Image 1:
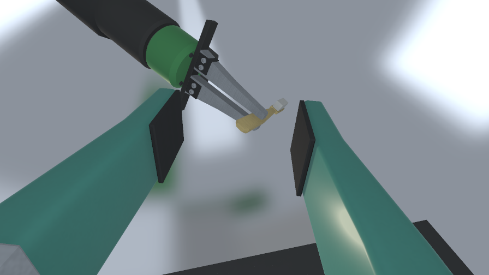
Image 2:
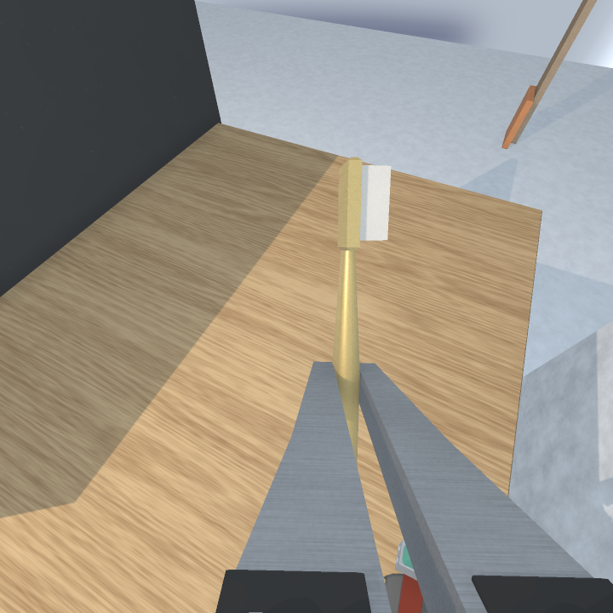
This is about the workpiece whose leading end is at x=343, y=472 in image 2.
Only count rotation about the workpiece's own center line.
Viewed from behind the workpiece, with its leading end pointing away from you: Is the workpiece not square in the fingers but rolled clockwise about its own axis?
no
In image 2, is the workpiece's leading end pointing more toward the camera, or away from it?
away
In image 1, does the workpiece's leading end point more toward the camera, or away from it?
toward
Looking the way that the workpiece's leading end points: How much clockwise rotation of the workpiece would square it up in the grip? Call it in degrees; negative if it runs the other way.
8
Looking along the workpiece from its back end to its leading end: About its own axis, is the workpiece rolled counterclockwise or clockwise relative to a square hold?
counterclockwise
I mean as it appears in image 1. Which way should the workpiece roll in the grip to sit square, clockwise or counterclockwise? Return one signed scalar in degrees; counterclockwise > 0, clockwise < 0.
8
